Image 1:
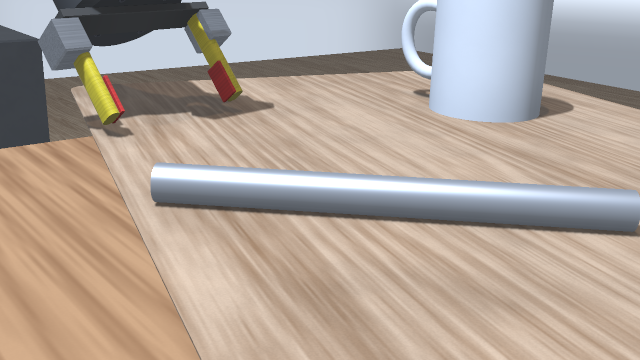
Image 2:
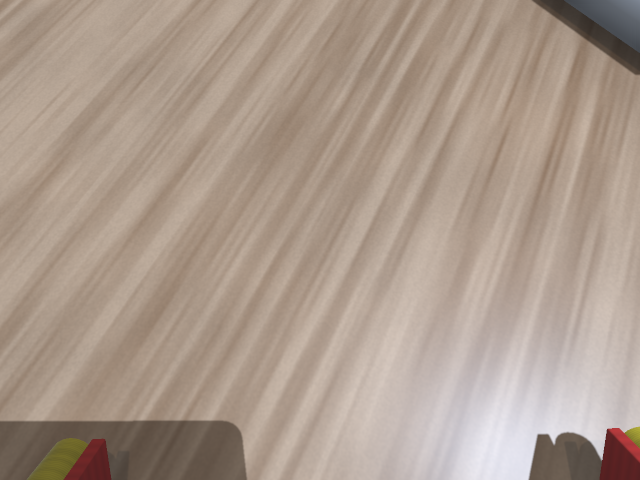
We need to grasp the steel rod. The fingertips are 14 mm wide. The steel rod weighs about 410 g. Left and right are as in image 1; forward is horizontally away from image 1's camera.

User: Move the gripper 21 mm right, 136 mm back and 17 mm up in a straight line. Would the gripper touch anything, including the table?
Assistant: No.
